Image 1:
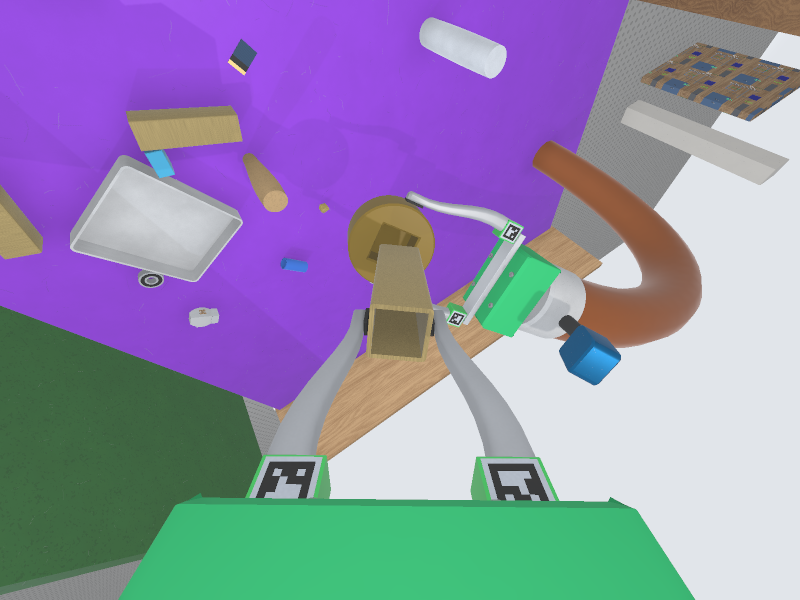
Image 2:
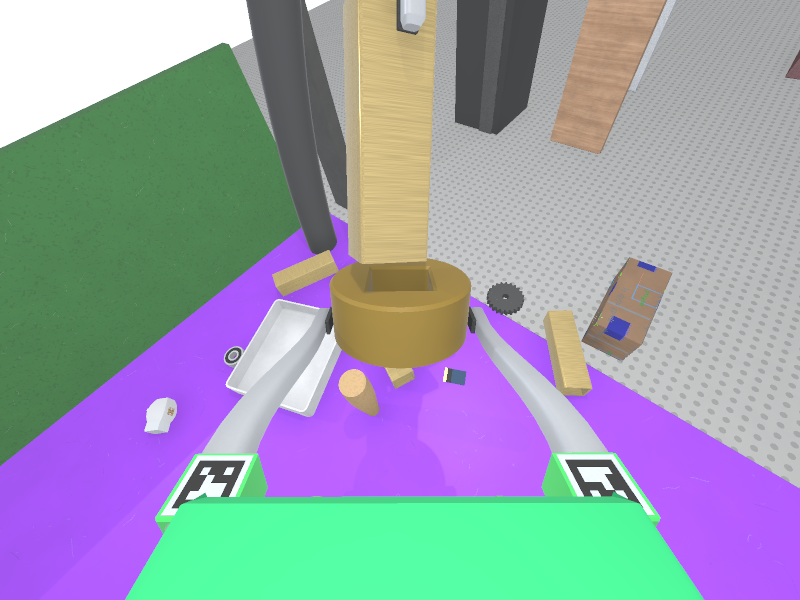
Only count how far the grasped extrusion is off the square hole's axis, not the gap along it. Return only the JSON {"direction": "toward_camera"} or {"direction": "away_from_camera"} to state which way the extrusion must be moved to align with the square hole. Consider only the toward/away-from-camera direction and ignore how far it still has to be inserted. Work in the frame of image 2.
{"direction": "away_from_camera"}
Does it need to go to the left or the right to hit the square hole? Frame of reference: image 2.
right
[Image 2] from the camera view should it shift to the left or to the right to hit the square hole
to the right
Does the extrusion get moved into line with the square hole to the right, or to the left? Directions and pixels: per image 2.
right
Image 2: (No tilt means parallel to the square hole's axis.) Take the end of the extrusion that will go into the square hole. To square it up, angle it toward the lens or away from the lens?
Away from the lens
